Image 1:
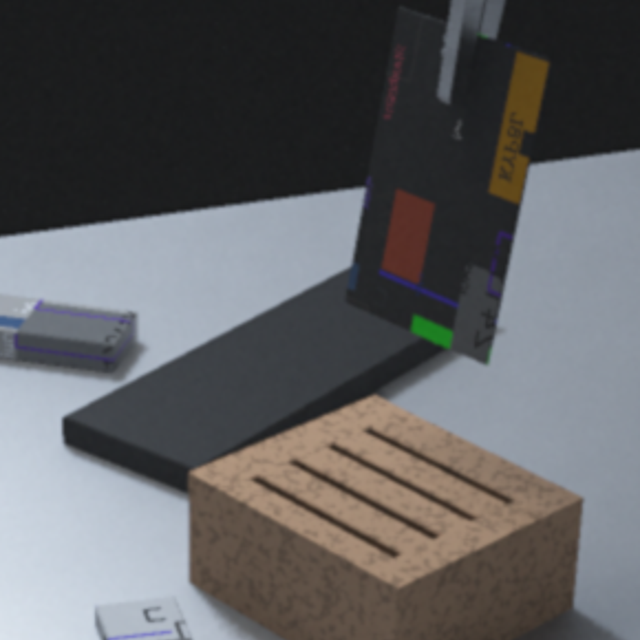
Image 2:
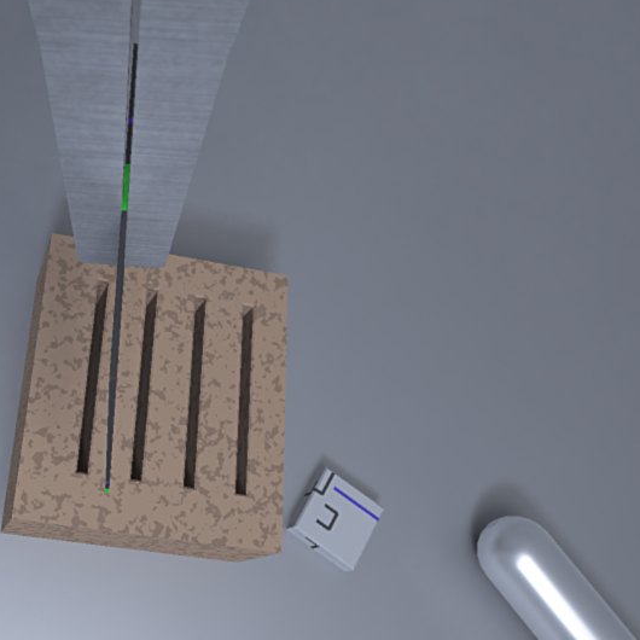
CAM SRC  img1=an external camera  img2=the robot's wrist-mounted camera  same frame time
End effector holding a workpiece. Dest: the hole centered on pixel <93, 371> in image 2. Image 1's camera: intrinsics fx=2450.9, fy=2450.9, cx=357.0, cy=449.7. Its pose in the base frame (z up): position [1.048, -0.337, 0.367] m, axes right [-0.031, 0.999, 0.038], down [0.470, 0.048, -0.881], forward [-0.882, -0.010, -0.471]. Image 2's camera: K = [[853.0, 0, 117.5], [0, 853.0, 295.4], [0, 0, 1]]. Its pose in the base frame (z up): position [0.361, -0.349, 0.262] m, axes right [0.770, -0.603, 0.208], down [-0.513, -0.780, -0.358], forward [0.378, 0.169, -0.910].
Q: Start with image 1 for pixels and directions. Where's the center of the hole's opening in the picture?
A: (437, 464)
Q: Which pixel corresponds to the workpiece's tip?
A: (414, 333)
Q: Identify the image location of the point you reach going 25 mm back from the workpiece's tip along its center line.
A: (431, 248)
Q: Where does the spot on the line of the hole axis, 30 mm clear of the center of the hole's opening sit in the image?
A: (443, 369)
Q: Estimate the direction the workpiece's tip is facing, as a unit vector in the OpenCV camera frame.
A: [-0.17, 0.92, 0.34]
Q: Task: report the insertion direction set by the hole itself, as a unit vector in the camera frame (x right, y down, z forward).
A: [-0.04, 0.88, 0.47]
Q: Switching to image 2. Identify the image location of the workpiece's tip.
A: (115, 376)
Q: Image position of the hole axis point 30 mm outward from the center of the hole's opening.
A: (115, 338)
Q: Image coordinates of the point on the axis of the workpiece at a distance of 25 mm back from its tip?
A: (117, 340)
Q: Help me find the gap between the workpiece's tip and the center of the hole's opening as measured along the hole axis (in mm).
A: 37
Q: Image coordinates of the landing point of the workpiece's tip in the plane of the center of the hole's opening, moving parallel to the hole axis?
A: (87, 413)
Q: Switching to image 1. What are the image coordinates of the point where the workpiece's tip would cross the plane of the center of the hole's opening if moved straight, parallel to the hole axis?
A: (408, 448)
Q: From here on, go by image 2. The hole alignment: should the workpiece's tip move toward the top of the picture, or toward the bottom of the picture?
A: up
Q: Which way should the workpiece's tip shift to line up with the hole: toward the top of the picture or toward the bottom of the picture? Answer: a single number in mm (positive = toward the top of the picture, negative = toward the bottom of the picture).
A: 12
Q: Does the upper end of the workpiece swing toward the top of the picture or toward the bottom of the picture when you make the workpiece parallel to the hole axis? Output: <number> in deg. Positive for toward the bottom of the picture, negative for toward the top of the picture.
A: 1.2
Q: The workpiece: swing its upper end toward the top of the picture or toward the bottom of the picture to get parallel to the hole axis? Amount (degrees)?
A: 1.2 deg down
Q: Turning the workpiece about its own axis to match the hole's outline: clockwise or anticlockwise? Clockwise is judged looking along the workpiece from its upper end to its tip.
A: clockwise
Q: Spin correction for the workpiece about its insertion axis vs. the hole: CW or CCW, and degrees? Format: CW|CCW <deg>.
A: CW 1.7
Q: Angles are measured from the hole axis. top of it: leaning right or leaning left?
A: left
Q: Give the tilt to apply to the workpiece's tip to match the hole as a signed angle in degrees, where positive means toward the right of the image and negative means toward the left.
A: -10.9°
